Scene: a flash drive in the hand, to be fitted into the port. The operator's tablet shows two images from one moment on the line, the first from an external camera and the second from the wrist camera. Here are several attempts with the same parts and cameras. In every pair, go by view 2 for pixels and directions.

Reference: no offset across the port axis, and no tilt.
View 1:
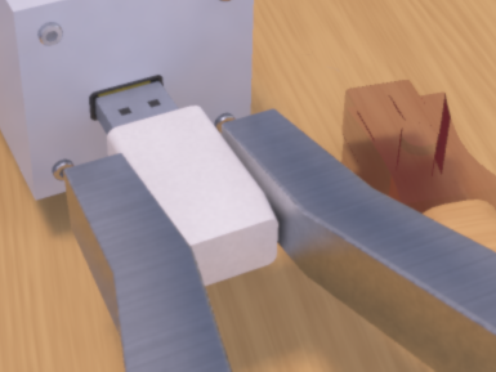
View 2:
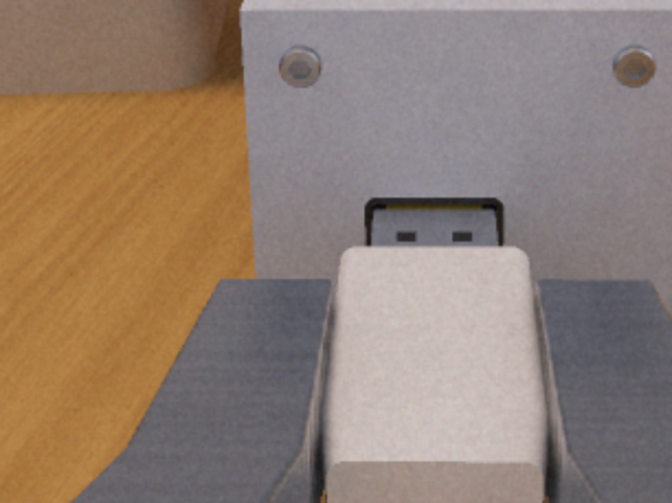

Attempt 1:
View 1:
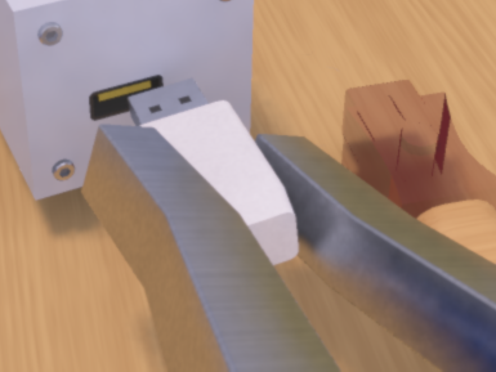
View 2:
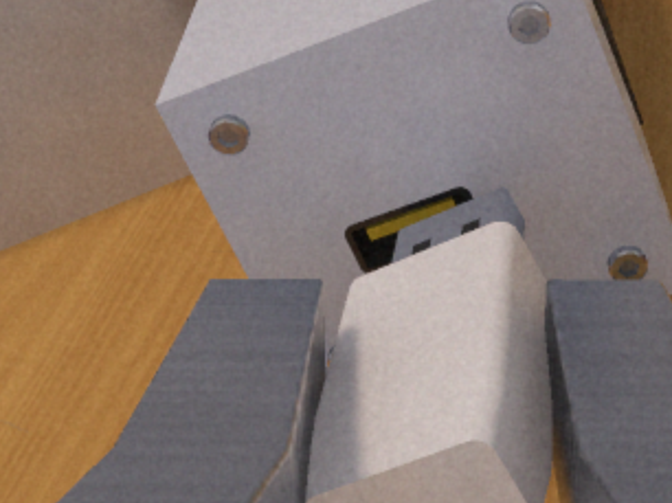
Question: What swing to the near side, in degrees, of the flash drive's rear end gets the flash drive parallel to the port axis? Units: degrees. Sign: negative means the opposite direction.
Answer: -1

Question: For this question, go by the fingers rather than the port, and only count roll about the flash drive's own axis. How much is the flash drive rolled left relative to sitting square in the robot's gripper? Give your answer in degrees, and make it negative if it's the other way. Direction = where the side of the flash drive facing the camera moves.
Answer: +28

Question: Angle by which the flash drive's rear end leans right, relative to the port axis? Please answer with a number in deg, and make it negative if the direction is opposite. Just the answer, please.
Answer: -6

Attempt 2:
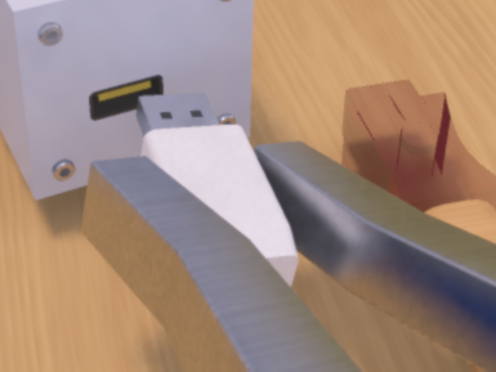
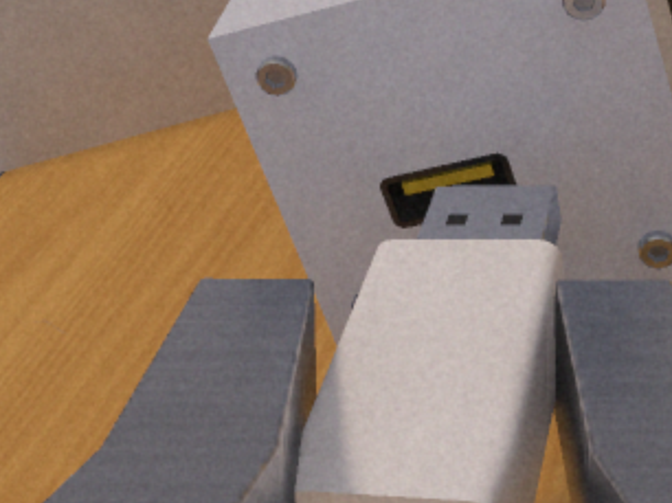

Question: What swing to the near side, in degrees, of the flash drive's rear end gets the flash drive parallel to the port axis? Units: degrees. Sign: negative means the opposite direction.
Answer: +6

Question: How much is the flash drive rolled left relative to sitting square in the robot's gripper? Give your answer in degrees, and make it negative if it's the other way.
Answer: +10

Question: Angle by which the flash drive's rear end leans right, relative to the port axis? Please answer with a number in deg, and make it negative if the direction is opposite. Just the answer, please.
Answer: -6

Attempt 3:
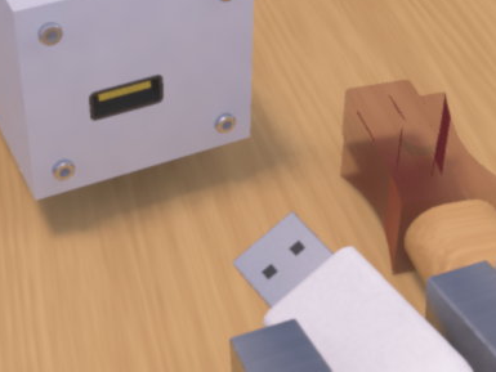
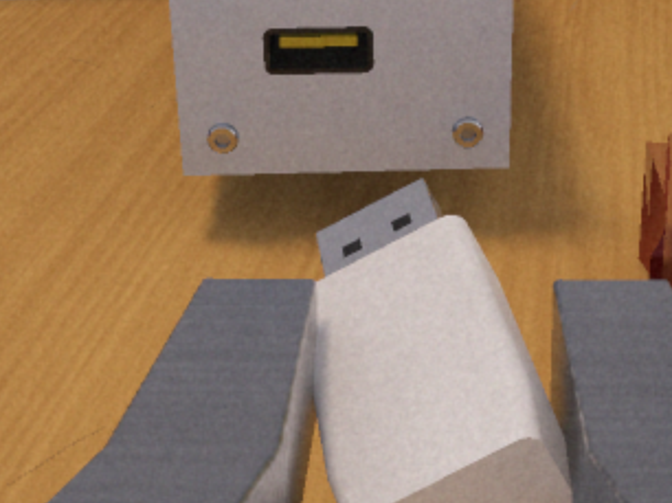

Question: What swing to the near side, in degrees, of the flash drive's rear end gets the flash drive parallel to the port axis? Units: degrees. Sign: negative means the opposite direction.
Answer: +2

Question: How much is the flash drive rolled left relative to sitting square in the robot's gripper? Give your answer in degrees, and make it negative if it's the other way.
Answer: +26

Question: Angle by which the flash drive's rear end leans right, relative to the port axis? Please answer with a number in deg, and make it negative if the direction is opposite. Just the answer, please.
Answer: +8

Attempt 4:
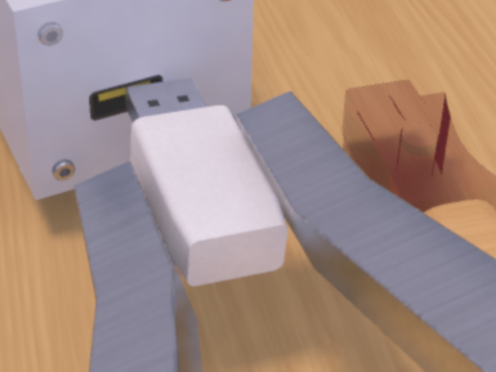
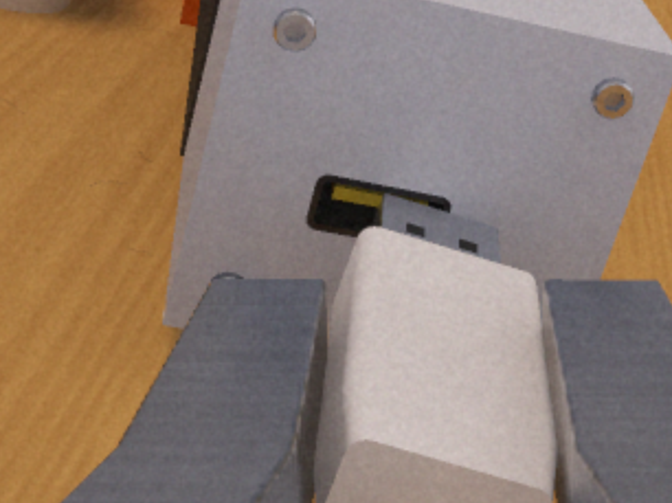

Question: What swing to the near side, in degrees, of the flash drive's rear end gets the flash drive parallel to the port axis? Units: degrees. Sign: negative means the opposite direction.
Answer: -2

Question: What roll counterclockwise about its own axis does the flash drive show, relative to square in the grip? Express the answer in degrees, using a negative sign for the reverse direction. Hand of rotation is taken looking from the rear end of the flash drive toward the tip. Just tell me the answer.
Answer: -19

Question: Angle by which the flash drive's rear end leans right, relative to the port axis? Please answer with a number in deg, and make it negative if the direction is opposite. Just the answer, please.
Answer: -6
